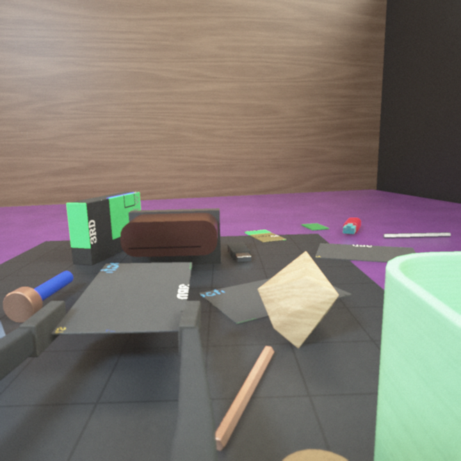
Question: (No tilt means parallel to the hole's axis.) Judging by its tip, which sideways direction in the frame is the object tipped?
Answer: Left
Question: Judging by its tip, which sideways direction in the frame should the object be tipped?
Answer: Right
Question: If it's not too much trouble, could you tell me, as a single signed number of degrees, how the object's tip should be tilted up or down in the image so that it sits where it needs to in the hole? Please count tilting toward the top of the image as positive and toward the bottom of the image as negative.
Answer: -3°
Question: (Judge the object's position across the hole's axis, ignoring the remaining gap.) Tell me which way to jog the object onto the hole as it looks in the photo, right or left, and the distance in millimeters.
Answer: Right, 3.1 millimeters
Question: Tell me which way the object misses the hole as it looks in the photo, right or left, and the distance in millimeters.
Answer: Left, 3.1 millimeters
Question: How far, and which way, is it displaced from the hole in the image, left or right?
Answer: 3.1 mm left
